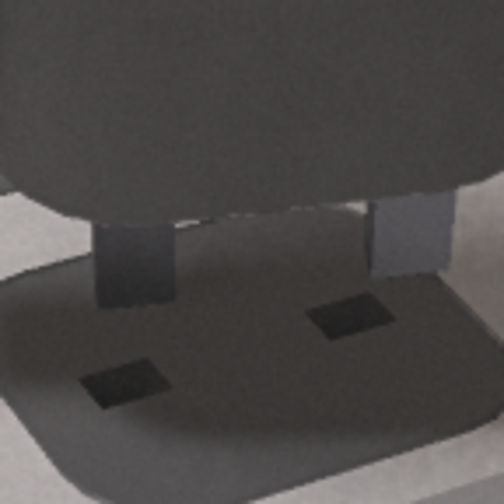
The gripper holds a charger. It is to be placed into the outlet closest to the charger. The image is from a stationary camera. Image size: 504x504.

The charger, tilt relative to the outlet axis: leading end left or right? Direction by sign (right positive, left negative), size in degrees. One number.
6
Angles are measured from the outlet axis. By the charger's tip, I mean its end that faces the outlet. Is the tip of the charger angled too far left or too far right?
Too far right
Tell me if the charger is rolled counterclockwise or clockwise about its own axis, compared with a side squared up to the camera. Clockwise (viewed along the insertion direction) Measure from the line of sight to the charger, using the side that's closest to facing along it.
counterclockwise
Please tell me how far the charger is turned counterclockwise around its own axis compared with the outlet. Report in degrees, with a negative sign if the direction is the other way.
-22
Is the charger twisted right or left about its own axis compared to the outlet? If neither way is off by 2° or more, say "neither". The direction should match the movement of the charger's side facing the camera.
left
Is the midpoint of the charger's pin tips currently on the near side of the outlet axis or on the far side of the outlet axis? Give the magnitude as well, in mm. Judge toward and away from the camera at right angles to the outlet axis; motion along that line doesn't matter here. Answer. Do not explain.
near side, 2.4 mm
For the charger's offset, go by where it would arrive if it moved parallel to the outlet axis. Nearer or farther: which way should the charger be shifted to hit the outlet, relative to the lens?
Farther
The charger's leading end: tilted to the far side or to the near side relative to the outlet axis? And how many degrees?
far side, 5°
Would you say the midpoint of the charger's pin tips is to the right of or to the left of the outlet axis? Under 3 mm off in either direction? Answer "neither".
neither
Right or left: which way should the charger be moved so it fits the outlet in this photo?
left
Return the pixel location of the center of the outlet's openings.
(239, 349)
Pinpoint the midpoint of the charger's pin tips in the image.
(269, 278)
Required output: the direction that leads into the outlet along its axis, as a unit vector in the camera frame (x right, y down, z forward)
[-0.02, 0.65, 0.76]
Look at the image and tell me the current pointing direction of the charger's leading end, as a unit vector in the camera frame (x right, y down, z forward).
[0.10, 0.60, 0.79]
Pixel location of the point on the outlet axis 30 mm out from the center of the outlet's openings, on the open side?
(286, 32)
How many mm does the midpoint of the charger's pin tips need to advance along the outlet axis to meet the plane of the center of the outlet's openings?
9.3 mm
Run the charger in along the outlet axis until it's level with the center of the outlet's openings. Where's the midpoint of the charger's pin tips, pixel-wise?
(255, 369)
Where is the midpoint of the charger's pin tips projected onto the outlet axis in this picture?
(253, 258)
